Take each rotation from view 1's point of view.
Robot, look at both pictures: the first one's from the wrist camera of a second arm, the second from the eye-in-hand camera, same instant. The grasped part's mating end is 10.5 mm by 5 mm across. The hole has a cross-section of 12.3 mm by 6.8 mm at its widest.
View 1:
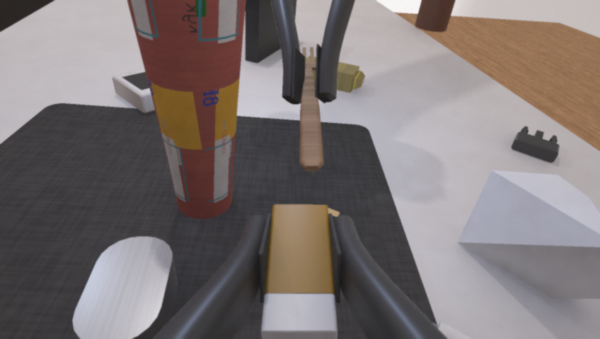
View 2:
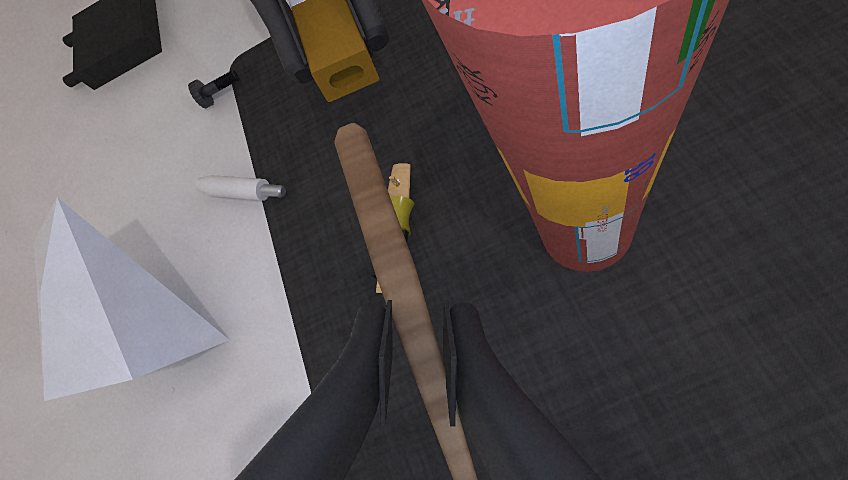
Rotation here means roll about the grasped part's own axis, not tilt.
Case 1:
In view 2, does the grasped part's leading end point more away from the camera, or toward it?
away

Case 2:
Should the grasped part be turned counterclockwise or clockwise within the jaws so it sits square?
counterclockwise
